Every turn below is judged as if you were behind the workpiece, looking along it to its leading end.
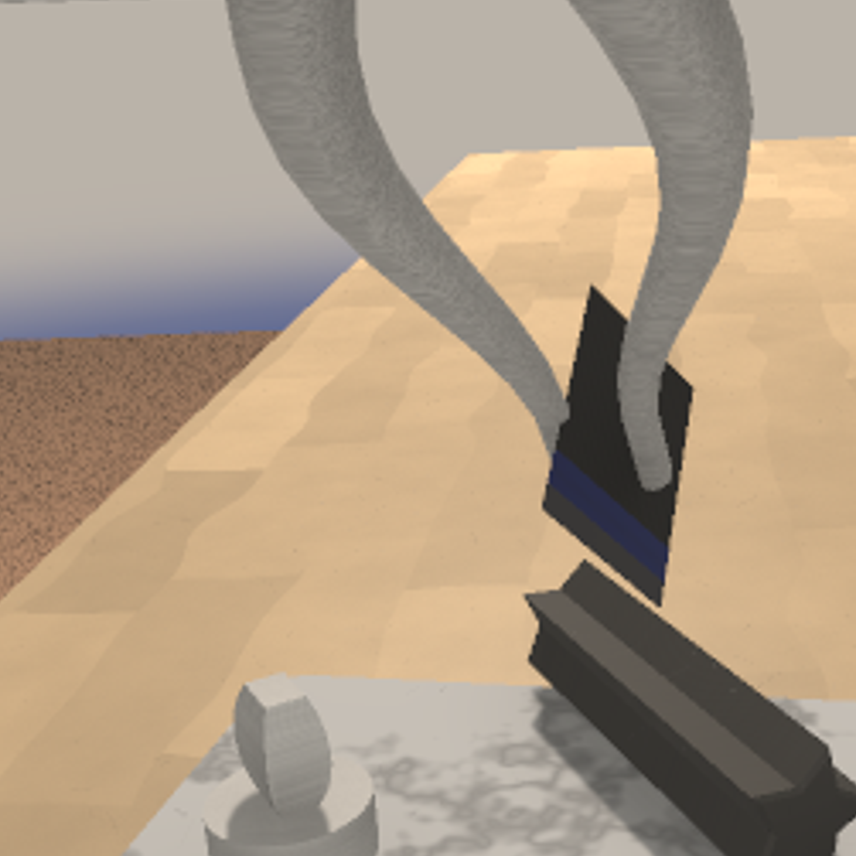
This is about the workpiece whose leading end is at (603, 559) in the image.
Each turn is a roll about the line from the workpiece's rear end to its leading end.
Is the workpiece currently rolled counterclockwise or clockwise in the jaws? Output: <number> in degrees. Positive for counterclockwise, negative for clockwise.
-27
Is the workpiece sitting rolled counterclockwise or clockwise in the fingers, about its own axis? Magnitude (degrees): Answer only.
27° clockwise
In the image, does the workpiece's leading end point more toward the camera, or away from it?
toward
